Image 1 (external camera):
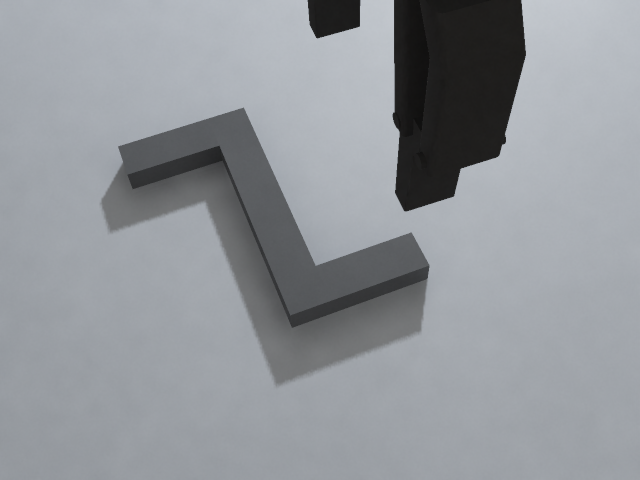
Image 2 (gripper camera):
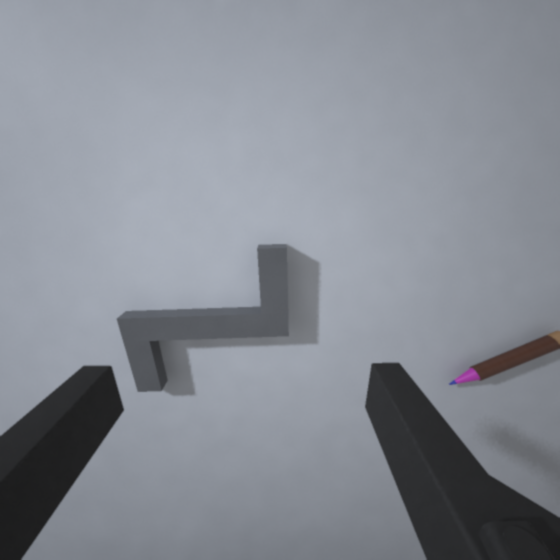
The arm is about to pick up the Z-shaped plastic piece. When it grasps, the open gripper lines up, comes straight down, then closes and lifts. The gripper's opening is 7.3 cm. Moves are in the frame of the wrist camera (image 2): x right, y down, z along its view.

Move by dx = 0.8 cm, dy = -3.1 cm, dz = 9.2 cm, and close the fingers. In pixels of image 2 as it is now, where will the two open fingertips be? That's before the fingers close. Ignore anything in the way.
(220, 281) and (331, 281)

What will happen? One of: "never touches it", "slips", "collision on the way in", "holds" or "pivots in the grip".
holds

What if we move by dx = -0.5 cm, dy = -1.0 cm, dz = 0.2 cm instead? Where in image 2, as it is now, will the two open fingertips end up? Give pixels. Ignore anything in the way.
(105, 353) and (350, 350)

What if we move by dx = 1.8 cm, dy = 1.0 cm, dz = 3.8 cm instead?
(213, 373) and (376, 371)
